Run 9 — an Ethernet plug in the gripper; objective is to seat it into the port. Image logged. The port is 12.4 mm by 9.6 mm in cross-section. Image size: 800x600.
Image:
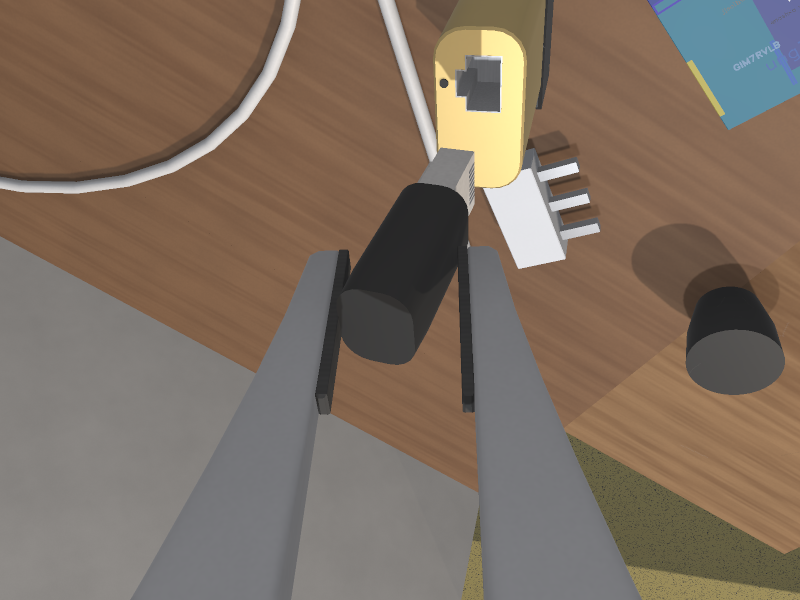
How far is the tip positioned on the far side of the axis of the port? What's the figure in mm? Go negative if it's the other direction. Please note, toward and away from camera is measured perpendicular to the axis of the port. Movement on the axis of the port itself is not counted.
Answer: +4.5
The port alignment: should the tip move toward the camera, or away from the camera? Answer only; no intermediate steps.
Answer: toward
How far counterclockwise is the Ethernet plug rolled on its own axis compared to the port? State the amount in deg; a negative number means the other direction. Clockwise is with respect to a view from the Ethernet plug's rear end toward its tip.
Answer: 0
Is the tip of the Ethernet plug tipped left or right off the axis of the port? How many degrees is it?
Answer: right, 5 degrees
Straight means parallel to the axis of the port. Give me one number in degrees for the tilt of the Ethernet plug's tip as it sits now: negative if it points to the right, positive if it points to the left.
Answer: -5°
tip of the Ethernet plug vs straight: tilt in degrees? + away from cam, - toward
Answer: -2°
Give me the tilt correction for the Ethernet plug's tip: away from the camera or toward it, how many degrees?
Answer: Away from the camera, 2°
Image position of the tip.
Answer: [458, 175]
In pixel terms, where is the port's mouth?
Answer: [483, 84]
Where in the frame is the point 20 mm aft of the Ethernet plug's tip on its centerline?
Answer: [426, 235]
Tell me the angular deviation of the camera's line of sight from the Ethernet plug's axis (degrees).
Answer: 35 degrees
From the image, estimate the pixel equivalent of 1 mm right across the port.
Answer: 4.6
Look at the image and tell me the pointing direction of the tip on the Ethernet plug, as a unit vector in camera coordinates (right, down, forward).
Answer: [0.33, -0.63, 0.70]
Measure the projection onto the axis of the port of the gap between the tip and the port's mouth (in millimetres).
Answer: 30.2 mm
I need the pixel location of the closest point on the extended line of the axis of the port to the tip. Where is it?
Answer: [458, 153]
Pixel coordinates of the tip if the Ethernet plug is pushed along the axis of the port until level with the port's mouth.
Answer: [482, 104]
